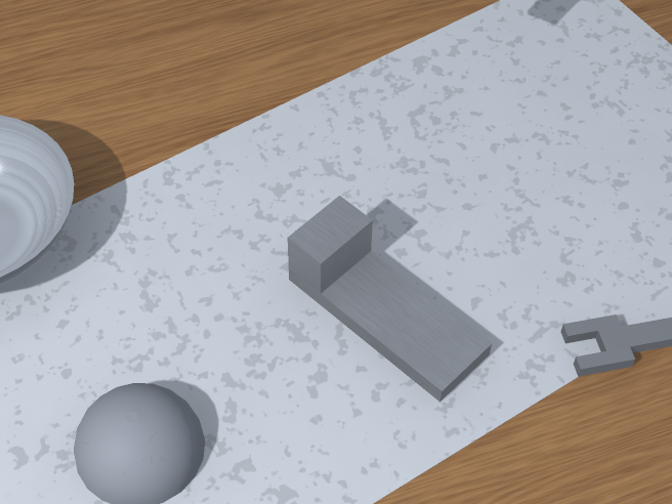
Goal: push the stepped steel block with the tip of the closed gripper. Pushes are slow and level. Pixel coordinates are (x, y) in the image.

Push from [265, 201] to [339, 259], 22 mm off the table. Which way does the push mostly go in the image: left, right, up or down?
right

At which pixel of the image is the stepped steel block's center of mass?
[367, 287]

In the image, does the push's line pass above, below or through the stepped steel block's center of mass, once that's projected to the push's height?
Through it

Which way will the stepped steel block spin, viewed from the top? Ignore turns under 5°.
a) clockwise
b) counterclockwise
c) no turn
c
